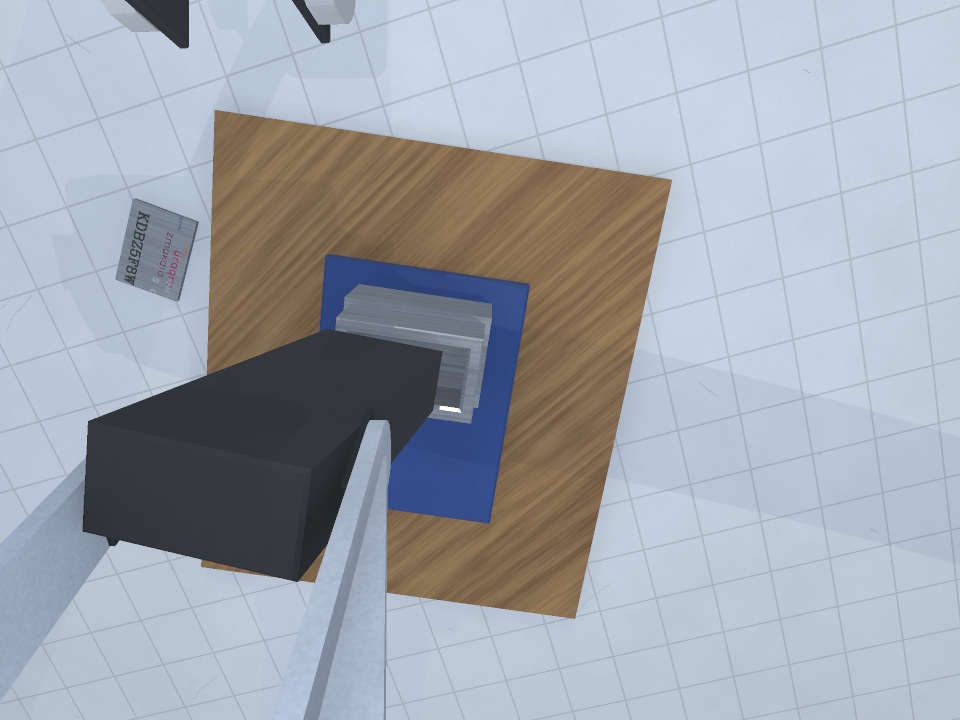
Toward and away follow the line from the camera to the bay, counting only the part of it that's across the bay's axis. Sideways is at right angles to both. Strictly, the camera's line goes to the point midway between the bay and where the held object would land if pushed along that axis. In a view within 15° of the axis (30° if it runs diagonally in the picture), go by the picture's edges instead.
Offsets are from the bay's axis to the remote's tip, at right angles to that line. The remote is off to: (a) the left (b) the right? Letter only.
a
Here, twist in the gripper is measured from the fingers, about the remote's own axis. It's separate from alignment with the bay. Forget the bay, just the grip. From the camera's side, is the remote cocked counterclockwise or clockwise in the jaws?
clockwise
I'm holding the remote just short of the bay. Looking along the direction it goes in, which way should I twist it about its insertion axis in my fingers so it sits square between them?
Counterclockwise
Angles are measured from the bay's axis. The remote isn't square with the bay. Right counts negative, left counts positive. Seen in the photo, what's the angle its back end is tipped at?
8°
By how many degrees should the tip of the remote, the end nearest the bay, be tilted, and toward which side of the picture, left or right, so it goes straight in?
8° to the left
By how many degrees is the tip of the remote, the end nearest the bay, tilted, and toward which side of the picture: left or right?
8° to the right
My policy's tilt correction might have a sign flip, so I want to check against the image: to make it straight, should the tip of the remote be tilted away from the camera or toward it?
The tip should be tilted toward the camera.
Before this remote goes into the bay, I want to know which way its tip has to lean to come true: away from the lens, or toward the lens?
Toward the lens
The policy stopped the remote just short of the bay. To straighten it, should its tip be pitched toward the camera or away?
Its tip should be pitched toward the camera.
